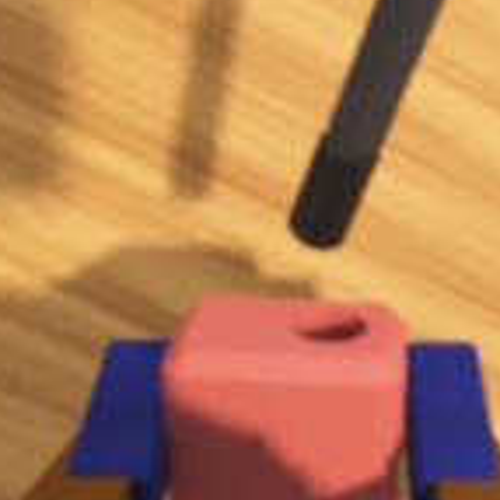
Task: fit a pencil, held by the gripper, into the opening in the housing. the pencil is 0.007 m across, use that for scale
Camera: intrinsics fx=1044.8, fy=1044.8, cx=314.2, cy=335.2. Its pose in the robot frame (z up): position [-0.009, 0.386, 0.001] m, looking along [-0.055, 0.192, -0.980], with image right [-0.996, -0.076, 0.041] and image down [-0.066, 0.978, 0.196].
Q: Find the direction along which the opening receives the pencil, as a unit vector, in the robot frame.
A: [-0.08, 0.97, -0.24]
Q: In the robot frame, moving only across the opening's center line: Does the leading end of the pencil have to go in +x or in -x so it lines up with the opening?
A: -x
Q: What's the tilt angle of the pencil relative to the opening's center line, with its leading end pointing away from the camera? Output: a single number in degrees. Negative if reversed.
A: 12
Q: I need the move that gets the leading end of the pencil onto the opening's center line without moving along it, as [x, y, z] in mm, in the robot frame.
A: [-1.8, 1.2, 5.6]
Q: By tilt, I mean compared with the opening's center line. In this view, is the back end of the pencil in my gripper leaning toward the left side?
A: No
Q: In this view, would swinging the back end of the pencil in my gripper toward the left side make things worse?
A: No
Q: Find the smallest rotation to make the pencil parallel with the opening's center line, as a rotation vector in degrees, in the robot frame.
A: [12, 5, 18]
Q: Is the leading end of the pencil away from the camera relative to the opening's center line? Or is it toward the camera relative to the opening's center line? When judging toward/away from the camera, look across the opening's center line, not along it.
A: Away
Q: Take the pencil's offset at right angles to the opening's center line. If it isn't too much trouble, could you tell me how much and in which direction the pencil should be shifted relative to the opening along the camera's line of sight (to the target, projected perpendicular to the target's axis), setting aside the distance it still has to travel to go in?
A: 5.7 mm toward the camera
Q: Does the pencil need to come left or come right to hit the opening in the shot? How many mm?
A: Right, 2.0 mm
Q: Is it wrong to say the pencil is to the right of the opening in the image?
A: Yes
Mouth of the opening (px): [329, 326]
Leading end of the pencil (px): [313, 238]
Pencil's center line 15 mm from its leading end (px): [359, 122]
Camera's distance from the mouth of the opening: 11.6 cm
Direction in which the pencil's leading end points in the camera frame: [-0.33, 0.75, 0.58]
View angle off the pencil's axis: 60 degrees
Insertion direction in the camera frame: [-0.01, 0.91, 0.42]
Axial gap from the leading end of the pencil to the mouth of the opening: 8.3 mm
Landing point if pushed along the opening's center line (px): [312, 306]
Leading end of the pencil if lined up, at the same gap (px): [330, 256]
